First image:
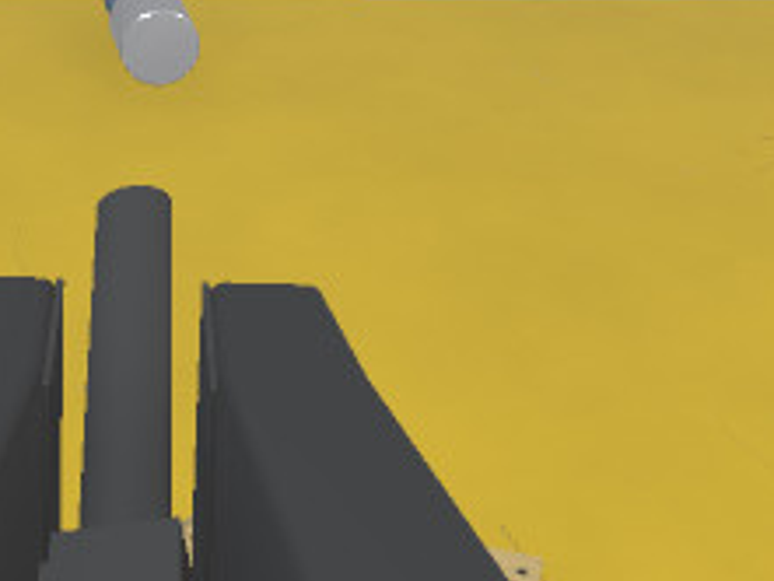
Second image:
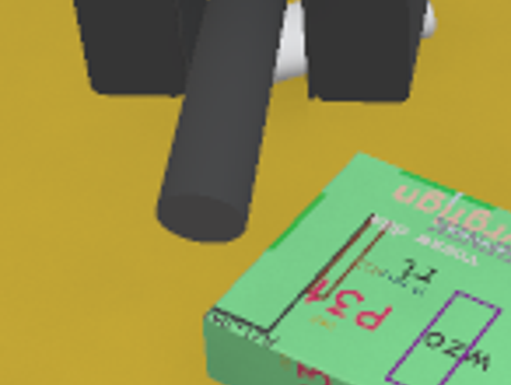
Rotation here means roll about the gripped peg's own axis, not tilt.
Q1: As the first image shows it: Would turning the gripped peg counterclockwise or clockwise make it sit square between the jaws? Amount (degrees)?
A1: Clockwise, 12°

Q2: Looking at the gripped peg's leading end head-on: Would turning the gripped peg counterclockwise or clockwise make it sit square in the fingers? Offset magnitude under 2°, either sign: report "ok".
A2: Counterclockwise

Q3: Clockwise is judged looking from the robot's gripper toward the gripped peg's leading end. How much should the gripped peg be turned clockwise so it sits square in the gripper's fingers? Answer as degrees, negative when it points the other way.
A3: +12

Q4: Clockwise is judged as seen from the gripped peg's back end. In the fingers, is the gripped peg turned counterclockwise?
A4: Yes
